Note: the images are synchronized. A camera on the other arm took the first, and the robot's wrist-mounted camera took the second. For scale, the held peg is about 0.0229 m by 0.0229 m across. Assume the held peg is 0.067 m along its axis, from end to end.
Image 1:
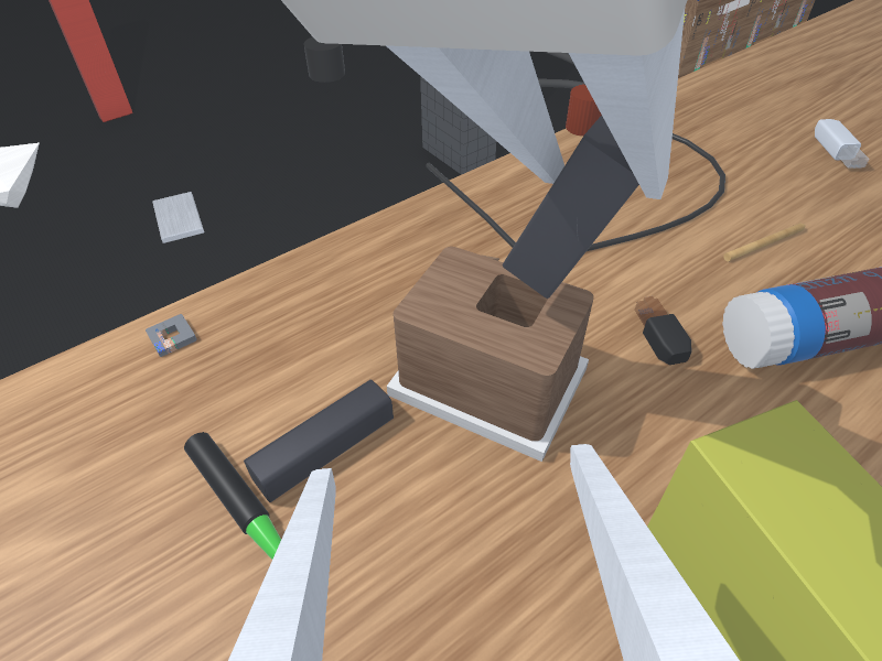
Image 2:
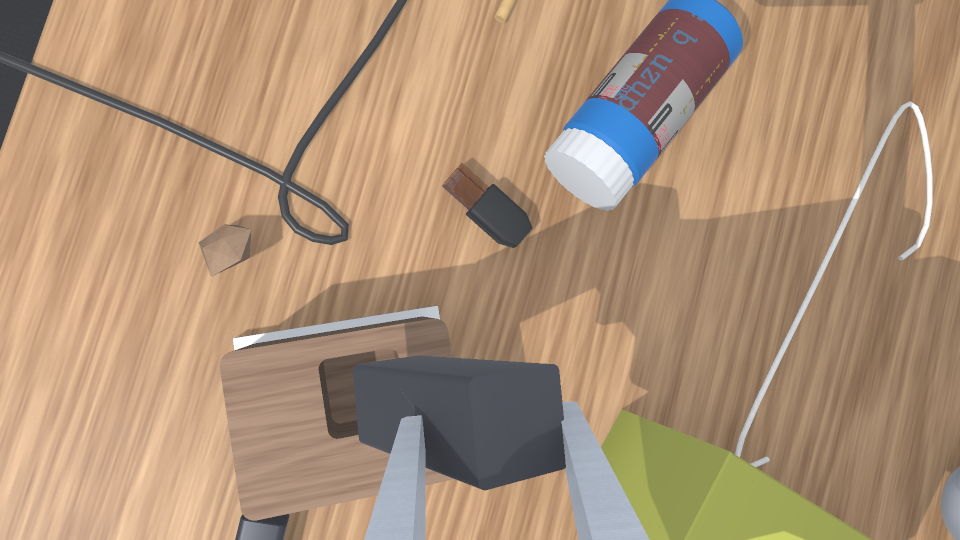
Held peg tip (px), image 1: (536, 266)
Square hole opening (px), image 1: (513, 299)
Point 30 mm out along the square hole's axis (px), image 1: (519, 245)
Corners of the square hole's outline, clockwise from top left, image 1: (498, 272), (552, 290), (530, 329), (473, 308)
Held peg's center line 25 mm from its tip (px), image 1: (565, 226)
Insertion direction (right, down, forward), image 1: [0.01, 0.68, 0.73]
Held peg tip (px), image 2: (392, 398)
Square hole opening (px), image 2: (363, 393)
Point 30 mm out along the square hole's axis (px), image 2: (364, 406)
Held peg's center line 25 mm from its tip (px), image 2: (430, 406)
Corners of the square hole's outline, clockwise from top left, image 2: (317, 360), (397, 347), (409, 425), (329, 440)
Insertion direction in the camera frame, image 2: [-0.17, 0.05, 0.98]
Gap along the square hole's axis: 23 mm
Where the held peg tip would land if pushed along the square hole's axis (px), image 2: (389, 389)
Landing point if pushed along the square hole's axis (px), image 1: (531, 306)
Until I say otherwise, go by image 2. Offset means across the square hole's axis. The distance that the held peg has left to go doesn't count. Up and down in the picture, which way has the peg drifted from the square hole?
Up
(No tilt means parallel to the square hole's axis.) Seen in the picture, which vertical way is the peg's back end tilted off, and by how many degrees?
Up, 1.9°
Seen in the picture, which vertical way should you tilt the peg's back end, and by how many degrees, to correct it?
Down, 1.9°
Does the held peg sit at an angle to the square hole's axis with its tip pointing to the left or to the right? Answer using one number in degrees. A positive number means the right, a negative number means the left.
-20.6
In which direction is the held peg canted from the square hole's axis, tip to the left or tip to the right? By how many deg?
20.6° left
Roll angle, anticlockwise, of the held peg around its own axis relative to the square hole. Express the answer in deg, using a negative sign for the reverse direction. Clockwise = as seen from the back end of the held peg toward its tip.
-3.6
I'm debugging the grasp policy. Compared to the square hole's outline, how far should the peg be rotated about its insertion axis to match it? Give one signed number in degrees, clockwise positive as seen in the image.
-3.6°
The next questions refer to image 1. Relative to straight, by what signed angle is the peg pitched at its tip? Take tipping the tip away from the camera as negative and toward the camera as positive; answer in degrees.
-7.9°
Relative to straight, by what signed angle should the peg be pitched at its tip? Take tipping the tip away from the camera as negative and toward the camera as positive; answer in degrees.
+7.9°
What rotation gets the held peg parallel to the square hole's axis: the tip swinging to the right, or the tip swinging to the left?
Right
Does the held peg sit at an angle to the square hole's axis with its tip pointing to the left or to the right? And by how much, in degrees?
19.2° left
